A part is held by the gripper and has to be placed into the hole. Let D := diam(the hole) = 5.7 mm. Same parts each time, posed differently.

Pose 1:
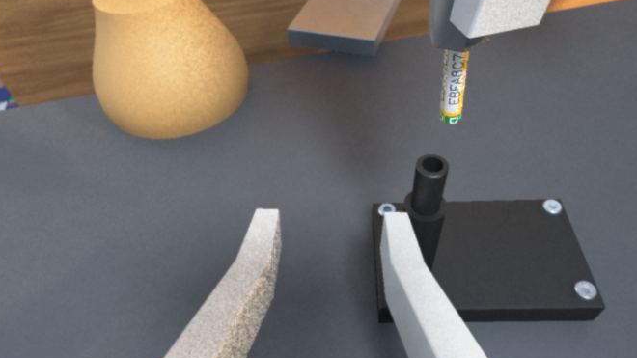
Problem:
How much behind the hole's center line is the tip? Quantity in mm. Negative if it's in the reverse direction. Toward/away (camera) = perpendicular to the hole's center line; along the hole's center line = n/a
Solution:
1.7

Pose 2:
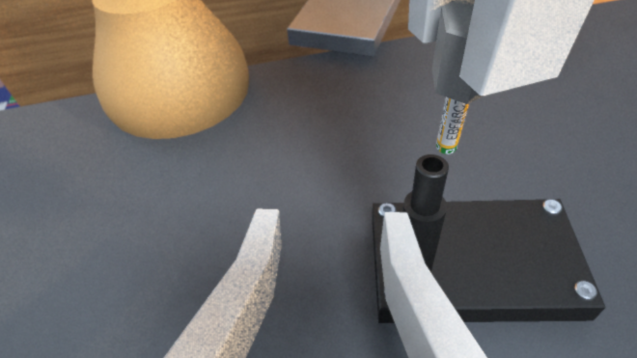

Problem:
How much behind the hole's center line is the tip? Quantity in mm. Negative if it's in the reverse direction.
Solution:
-5.0

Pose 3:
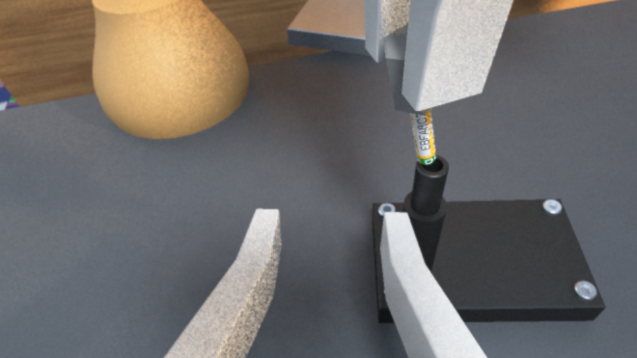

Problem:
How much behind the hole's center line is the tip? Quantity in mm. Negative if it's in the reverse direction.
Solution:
0.8

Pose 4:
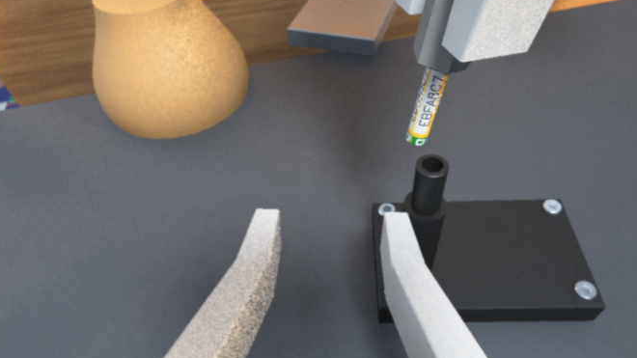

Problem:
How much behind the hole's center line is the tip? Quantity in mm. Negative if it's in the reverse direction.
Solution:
-3.8

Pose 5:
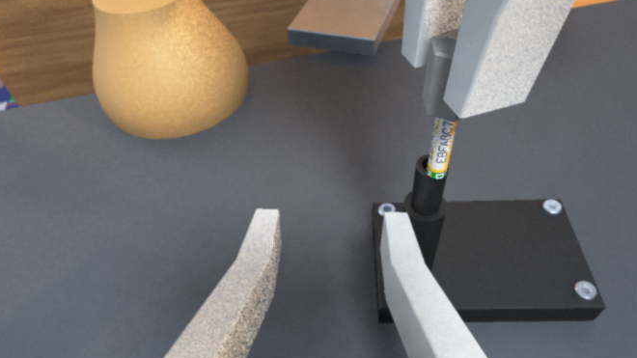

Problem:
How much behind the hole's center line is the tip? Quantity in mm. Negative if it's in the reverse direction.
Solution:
-3.2

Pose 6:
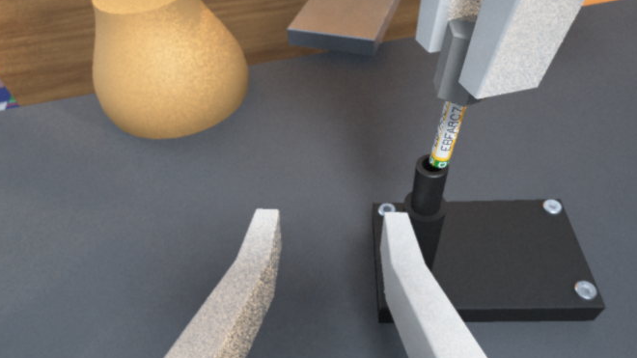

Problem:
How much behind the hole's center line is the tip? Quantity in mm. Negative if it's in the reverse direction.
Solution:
-0.3

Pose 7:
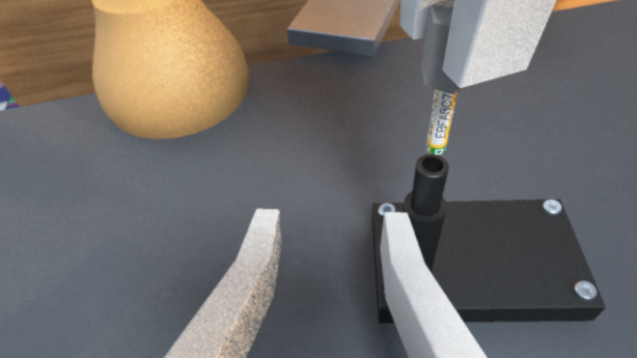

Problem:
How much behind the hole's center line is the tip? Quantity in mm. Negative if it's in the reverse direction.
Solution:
0.0

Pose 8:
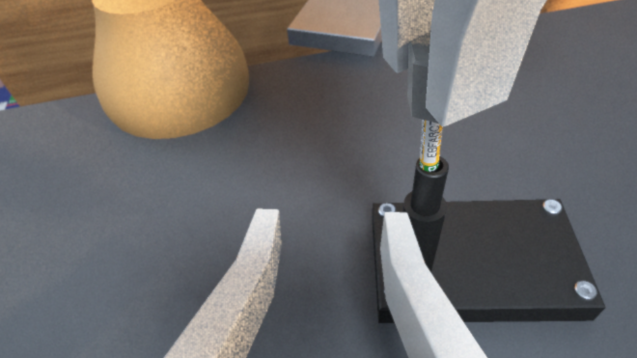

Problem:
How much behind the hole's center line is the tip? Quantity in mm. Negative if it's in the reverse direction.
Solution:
-0.8
